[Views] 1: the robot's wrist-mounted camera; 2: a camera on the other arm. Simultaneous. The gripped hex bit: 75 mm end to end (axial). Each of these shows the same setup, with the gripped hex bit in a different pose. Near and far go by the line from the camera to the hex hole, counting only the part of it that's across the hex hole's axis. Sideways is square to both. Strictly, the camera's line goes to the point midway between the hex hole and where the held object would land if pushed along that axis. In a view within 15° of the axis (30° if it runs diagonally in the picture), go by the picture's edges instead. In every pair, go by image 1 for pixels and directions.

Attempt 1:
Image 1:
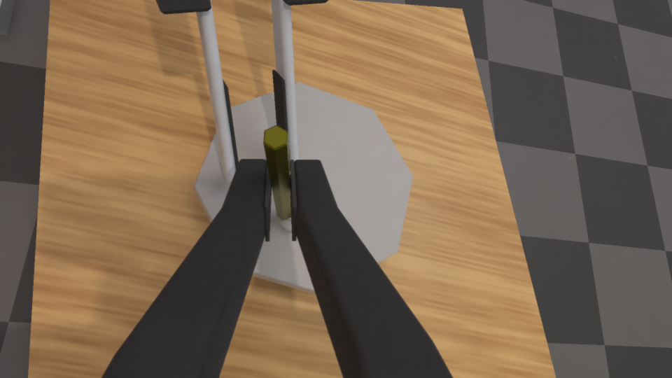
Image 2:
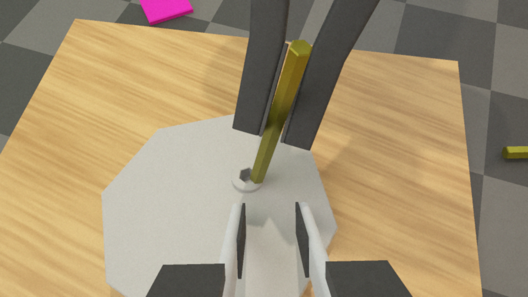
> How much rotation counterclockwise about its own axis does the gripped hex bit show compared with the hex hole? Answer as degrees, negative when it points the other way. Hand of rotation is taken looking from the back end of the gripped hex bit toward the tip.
-9

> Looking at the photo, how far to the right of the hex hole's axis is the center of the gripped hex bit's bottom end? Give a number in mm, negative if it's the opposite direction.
-3.8

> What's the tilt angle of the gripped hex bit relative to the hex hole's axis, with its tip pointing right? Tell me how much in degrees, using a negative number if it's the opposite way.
7
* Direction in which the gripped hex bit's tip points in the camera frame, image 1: [-0.09, 0.27, 0.96]

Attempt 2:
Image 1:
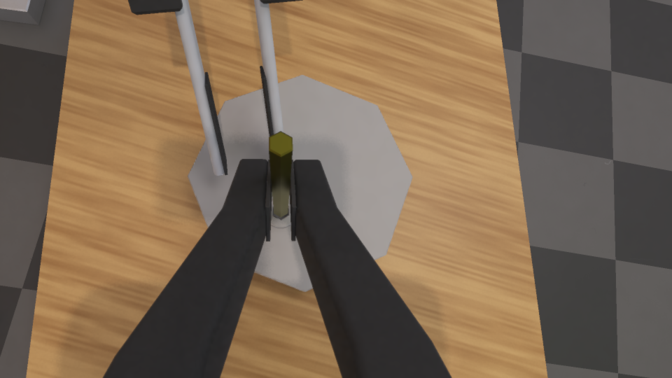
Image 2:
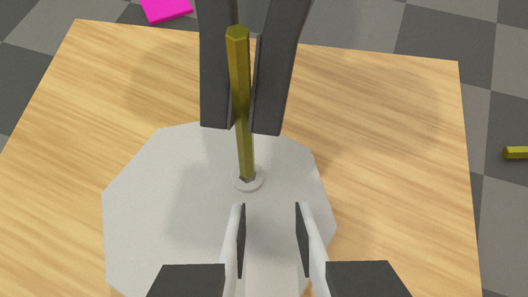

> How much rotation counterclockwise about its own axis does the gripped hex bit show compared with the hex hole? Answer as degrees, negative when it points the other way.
0

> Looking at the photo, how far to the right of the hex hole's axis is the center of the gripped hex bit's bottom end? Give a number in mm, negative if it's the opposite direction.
0.0

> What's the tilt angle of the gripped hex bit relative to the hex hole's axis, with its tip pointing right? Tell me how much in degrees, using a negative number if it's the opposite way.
0
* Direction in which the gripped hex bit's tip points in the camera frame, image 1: [-0.12, 0.23, 0.97]

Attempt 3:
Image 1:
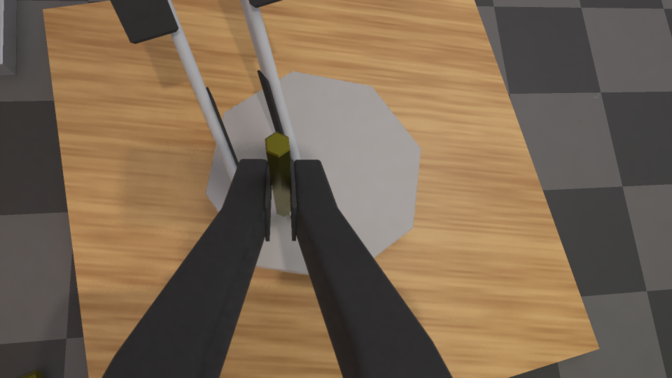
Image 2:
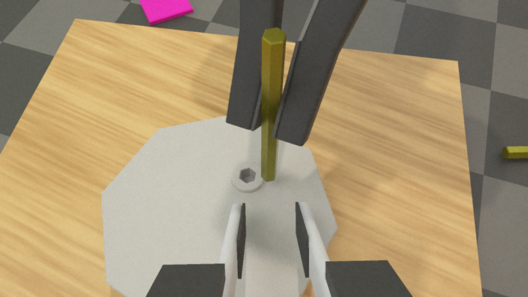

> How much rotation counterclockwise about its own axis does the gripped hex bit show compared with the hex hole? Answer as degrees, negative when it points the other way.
-7

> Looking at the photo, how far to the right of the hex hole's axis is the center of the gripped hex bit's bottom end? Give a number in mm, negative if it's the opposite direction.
-8.5

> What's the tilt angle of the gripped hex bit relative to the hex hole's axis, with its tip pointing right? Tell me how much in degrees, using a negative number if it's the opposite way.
1
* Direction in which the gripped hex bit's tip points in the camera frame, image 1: [-0.10, 0.23, 0.97]

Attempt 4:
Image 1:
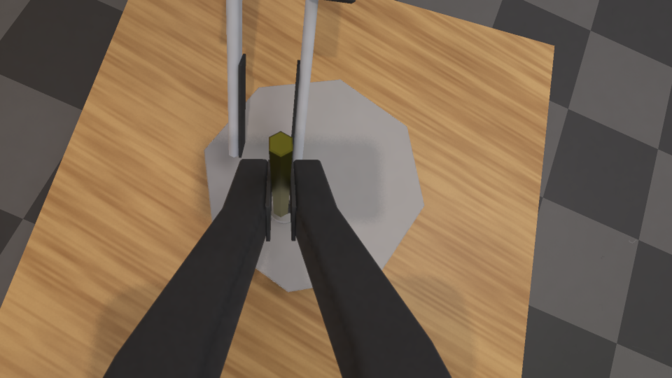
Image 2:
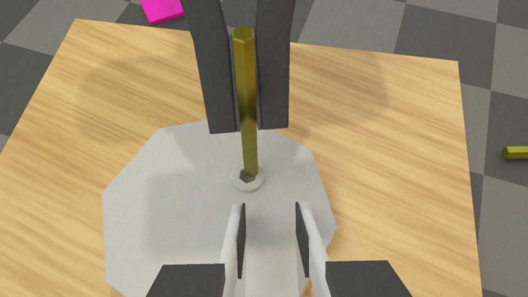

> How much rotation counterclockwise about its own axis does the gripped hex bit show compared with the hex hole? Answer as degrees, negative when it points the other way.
14

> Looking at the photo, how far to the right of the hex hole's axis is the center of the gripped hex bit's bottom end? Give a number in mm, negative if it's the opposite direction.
-1.4

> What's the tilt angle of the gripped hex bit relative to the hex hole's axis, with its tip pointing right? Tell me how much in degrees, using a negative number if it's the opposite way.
0
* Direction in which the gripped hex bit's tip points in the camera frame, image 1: [-0.12, 0.23, 0.97]
